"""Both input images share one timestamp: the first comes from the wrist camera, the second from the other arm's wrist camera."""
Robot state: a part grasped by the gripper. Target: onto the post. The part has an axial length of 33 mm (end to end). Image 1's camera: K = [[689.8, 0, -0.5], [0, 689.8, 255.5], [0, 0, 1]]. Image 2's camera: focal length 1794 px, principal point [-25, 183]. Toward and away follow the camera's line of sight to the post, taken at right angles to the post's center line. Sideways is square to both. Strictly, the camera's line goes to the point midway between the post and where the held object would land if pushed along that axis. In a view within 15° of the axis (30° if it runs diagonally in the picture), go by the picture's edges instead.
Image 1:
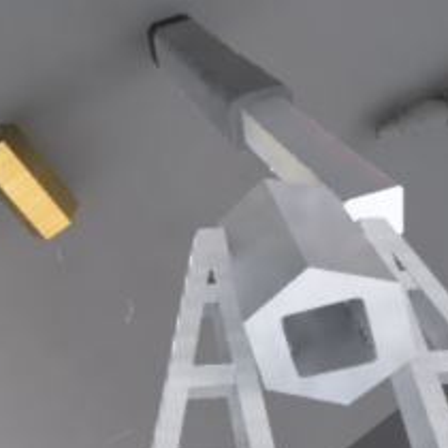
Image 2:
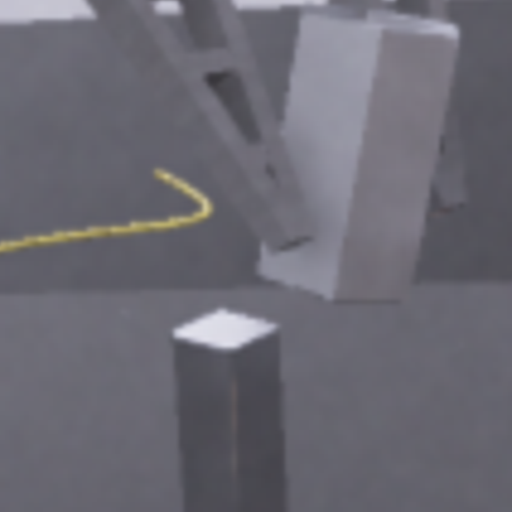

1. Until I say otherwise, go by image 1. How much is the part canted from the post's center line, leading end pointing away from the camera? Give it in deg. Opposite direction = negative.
12

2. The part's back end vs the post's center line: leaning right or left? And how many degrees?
left, 5°

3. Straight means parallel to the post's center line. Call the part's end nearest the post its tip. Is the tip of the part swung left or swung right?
It's swung right.

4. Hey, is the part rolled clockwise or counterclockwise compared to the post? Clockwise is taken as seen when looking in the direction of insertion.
counterclockwise

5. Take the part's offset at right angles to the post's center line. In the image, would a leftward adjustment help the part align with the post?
No

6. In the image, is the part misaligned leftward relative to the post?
Yes
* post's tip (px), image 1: [374, 217]
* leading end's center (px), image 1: [280, 233]
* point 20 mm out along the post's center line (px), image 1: [443, 279]
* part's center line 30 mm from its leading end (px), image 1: [323, 326]
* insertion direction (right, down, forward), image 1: [-0.04, -0.50, 0.87]
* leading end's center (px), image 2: [332, 278]
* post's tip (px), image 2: [225, 329]
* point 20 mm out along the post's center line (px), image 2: [215, 170]
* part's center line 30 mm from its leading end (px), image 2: [375, 43]
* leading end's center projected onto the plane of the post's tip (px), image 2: [332, 296]
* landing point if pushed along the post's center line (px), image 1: [274, 227]
